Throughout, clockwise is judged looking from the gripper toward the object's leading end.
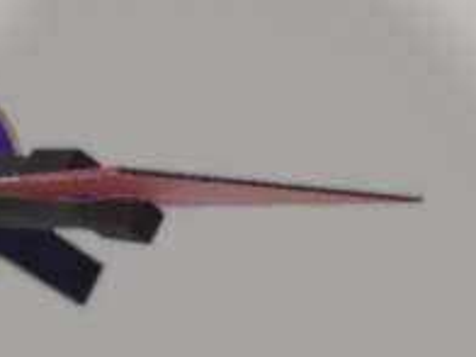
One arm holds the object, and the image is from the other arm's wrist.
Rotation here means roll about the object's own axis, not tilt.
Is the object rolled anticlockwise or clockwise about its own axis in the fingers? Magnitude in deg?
27° clockwise

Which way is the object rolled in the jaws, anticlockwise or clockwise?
clockwise
